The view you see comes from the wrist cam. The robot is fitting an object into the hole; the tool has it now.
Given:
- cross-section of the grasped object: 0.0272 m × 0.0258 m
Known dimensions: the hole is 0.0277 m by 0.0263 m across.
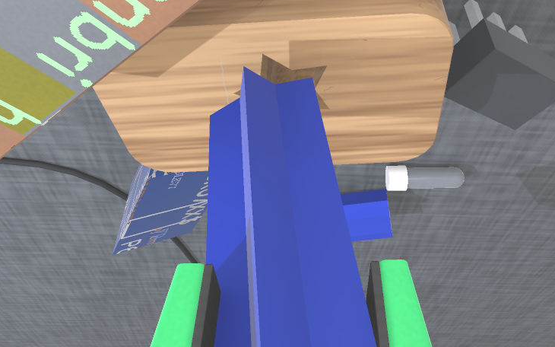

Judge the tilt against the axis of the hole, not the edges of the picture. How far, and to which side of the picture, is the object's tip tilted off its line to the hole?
7° to the left

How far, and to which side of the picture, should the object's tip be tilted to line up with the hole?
7° to the right

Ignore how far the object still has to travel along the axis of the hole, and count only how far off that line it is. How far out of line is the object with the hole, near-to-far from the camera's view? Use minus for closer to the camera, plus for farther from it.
-5.4 mm

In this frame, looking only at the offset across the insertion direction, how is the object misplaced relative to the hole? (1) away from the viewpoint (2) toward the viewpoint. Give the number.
2

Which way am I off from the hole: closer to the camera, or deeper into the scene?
Closer to the camera.

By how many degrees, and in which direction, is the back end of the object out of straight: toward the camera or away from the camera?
9°, toward the camera

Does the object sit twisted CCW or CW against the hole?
It sits twisted 3° CW.

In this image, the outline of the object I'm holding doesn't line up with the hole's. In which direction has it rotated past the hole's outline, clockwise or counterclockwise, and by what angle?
Clockwise, 3°.

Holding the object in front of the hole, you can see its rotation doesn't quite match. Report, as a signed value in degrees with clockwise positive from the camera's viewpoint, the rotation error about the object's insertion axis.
+3 degrees

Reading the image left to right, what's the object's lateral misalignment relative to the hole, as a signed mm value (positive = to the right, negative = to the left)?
-4.6 mm

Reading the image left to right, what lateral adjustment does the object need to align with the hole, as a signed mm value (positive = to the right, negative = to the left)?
+4.6 mm
